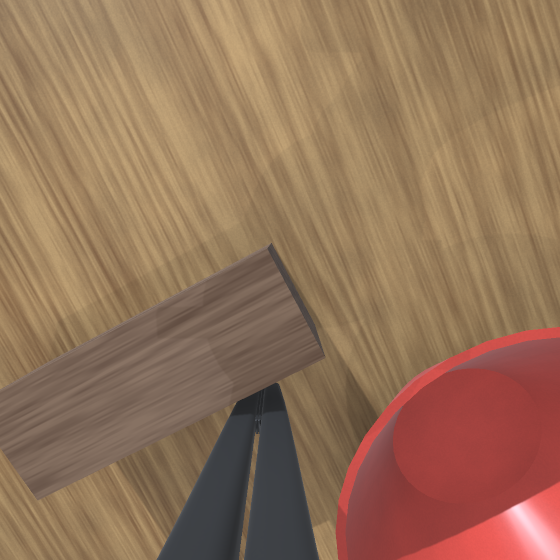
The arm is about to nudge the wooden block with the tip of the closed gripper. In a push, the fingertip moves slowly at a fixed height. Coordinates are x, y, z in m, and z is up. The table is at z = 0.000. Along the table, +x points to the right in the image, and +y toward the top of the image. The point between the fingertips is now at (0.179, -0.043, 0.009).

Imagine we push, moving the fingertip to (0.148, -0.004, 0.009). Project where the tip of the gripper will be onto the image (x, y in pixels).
(195, 305)

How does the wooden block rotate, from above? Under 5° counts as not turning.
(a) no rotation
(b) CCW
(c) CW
b

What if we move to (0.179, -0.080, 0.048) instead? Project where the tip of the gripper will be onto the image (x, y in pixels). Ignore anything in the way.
(257, 522)

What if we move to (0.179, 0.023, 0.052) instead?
(254, 255)

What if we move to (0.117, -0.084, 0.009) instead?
(139, 461)
